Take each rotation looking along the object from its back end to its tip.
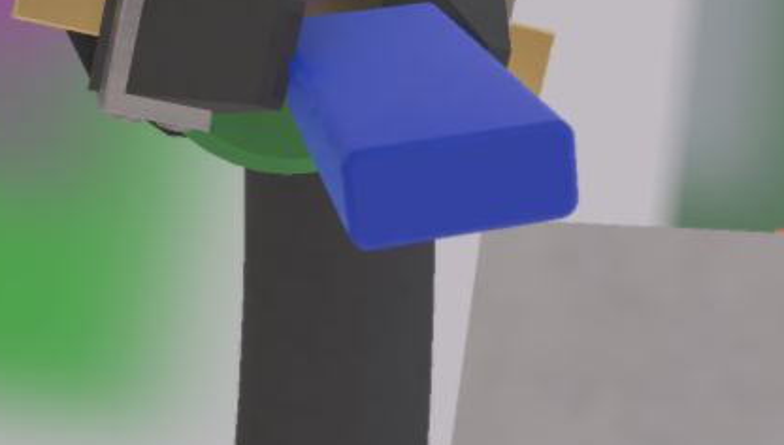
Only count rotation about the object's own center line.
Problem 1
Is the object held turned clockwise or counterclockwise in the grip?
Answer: Clockwise
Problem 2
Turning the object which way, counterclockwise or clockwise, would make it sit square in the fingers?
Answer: Counterclockwise
